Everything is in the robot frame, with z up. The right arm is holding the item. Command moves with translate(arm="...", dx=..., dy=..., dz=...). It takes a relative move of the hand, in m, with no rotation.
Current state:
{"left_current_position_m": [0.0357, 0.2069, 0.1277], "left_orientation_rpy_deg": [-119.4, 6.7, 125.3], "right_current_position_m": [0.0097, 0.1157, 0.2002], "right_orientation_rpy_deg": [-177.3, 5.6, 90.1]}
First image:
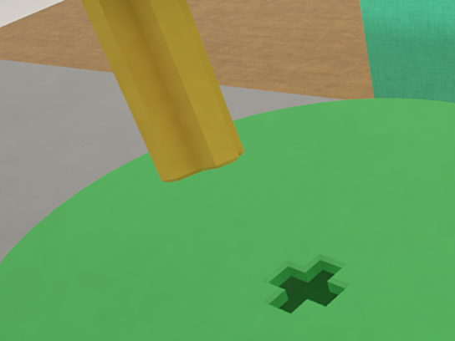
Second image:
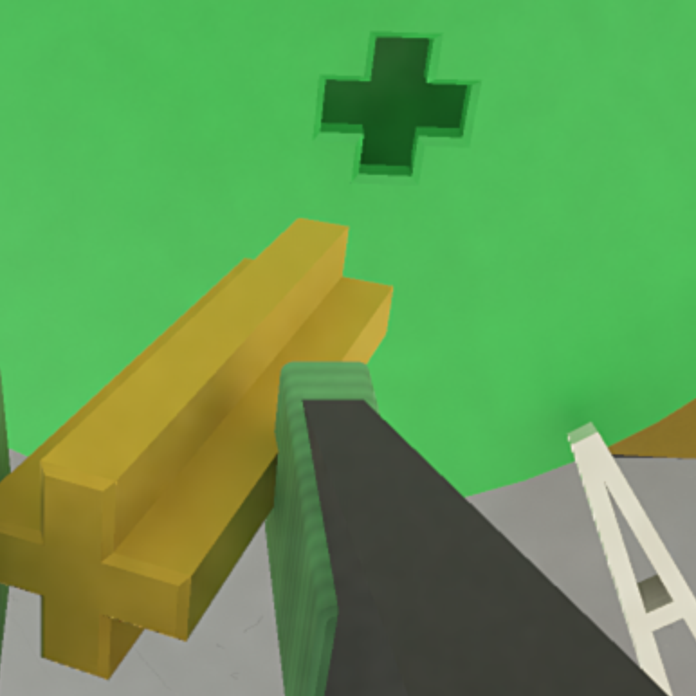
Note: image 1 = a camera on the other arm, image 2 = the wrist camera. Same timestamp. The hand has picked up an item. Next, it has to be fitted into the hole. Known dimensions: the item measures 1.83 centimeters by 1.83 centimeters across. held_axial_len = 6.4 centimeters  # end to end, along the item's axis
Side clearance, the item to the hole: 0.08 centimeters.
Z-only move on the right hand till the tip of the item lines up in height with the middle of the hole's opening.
translate(arm="right", dx=0.0000, dy=0.0000, dz=-0.0349)
